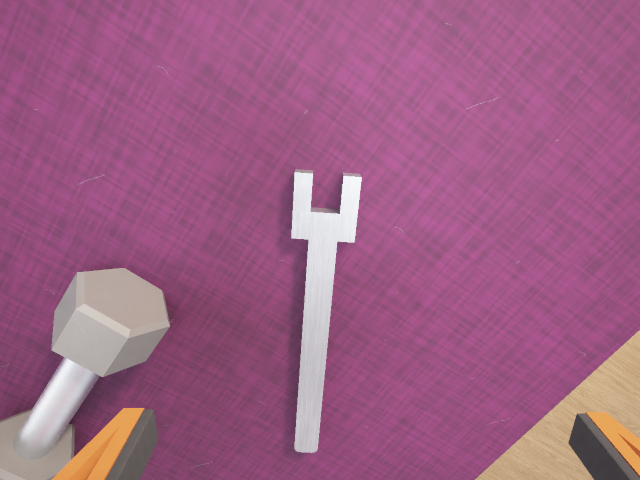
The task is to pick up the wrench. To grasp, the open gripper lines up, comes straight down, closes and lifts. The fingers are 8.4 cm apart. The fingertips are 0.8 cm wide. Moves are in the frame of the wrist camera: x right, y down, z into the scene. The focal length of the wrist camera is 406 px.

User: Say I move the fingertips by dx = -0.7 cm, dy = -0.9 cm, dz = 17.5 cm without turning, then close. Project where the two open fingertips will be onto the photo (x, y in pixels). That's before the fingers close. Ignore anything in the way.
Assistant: (257, 284) and (389, 286)

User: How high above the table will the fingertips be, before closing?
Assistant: 0.5 cm

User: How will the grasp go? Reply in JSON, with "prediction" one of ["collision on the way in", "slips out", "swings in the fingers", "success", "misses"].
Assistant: {"prediction": "success"}

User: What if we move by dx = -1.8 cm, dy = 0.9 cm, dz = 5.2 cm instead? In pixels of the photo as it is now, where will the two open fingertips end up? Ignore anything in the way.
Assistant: (166, 378) and (421, 381)

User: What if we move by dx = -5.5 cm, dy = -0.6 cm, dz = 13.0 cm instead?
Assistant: (152, 299) and (312, 300)

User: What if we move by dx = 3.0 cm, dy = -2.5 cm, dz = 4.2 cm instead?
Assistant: (309, 279) and (583, 282)

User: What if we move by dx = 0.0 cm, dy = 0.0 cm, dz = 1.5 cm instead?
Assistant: (182, 394) and (531, 397)
